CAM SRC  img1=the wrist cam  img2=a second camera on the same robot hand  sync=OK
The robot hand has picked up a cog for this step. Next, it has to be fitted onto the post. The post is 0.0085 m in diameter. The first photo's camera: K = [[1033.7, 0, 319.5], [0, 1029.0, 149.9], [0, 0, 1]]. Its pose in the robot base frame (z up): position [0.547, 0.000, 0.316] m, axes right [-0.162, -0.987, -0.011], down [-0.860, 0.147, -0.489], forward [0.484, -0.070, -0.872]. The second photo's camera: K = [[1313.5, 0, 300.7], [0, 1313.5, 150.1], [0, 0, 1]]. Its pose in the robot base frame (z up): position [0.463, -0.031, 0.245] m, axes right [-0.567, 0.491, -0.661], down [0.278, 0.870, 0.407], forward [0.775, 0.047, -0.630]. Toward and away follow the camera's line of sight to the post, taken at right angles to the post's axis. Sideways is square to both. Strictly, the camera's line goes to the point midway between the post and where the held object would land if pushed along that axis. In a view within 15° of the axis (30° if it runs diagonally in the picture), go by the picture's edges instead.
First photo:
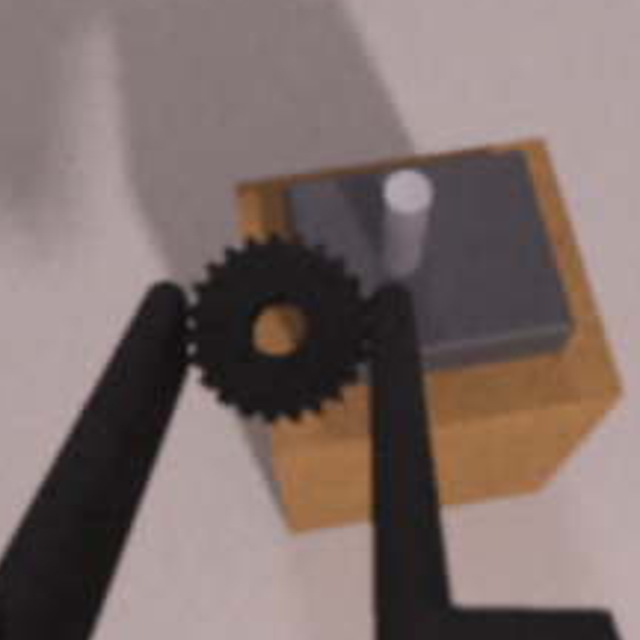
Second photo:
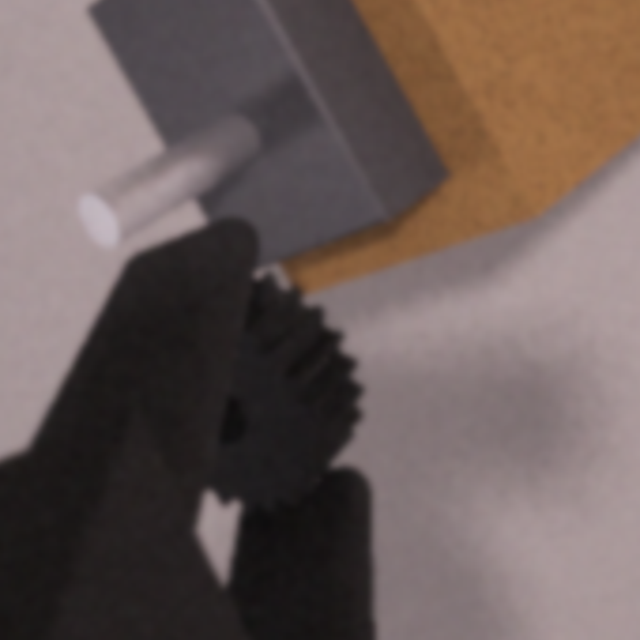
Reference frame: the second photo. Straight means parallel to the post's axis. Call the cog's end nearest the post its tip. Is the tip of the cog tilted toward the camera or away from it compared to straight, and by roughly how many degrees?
Away from the camera, 11.2°

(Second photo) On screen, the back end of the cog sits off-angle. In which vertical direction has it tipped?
Down

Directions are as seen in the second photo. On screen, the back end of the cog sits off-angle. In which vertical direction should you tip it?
Up

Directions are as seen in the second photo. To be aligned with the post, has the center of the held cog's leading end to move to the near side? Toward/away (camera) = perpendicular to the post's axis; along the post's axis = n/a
No

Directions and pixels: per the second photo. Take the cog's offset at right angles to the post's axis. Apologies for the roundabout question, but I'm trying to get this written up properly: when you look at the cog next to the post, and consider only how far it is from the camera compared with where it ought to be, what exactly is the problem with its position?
It's too close to the camera
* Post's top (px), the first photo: (407, 191)
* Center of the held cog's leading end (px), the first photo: (281, 333)
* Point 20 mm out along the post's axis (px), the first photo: (415, 136)
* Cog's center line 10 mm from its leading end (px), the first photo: (277, 325)
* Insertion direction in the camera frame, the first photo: [0.01, 0.49, 0.87]
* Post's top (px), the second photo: (98, 221)
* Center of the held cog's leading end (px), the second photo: (264, 365)
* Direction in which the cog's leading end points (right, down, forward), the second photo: [0.50, -0.39, 0.77]
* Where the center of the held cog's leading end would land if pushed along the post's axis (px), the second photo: (281, 352)
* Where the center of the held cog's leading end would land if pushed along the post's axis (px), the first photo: (282, 340)
